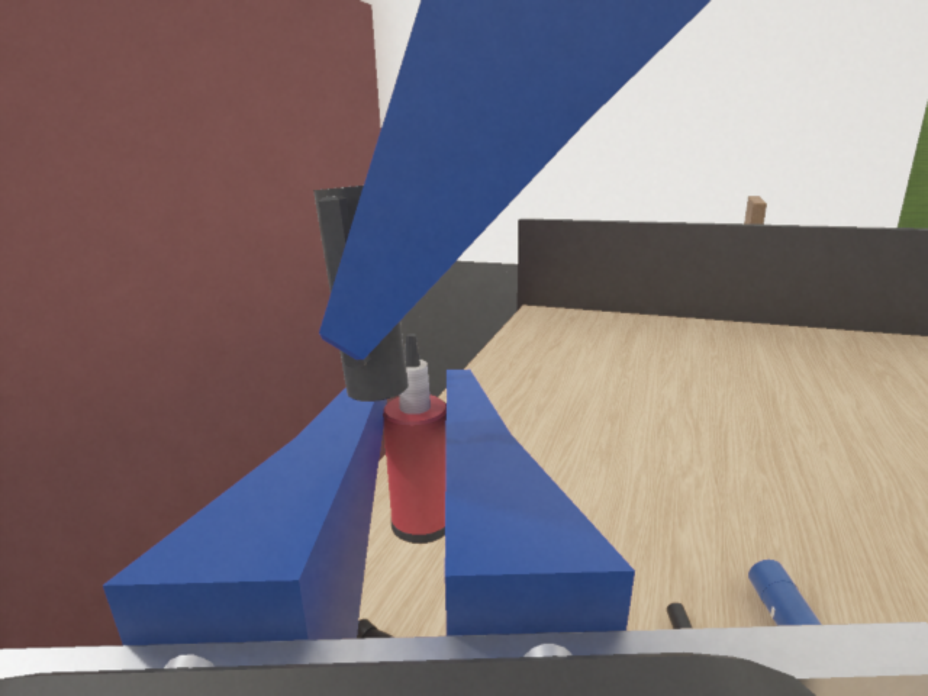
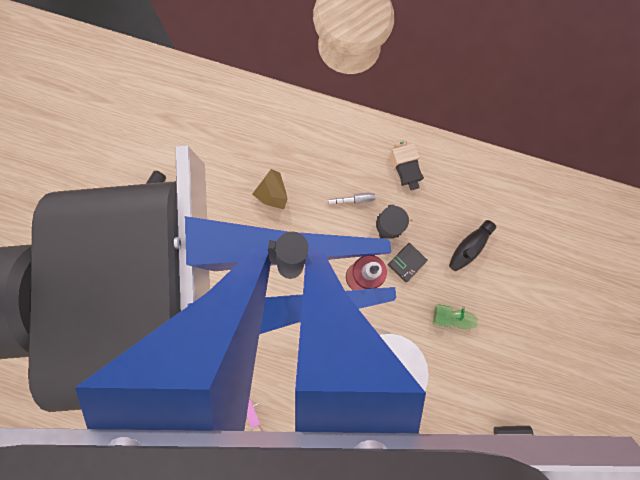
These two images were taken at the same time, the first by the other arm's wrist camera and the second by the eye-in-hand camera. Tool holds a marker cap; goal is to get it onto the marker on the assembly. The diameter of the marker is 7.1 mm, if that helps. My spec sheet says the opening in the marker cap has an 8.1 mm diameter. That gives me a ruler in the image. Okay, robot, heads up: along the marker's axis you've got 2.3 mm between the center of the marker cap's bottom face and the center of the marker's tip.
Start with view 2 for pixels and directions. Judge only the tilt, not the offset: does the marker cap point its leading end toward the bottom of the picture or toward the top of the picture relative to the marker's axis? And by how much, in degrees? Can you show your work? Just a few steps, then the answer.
Leading end at (290,265)
30 mm back along its center line: (292,248)
If it were straight, that would be at (285,256)
The difference has a component of 7.3 px toward the top of the picture
At about 3.28 px/mm, that's 7.3 / 3.28 = 2.2 mm
Its back end leans asin(2.2 / 30) = 4° that way, so its leading end points toward the bottom of the picture
Final answer: 4° down
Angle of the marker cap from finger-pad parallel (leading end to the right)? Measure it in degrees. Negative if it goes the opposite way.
-4
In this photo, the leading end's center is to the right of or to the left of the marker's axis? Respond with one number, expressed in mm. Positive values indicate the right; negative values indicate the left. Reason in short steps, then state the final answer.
Leading end at (290,265), marker at (376,268)
Gap along the axis ≈ 2.3 mm
Pushed straight on, it lands at (290,266)
Its miss has a component of 85.9 px to the left
Scale that way ≈ 2.61 px/mm
Offset = 85.9 / 2.61 = 32.9 mm
Final answer: -32.9
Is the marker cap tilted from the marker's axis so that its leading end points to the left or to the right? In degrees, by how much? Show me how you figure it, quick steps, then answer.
Leading end at (290,265)
30 mm back along its center line: (292,248)
If it were straight, that would be at (285,256)
The difference has a component of 6.5 px to the right
At about 3.31 px/mm, that's 6.5 / 3.31 = 2.0 mm
Its back end leans asin(2.0 / 30) = 4° that way, so its leading end points to the left
Final answer: 4° left
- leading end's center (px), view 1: (378,390)
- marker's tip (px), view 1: (410,335)
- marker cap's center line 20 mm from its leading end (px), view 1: (360,267)
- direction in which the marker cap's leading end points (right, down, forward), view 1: [0.09, 0.95, 0.29]
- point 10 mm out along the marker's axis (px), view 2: (381,265)
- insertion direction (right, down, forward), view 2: [-0.02, 0.16, 0.99]
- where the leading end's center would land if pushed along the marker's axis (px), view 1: (379,403)
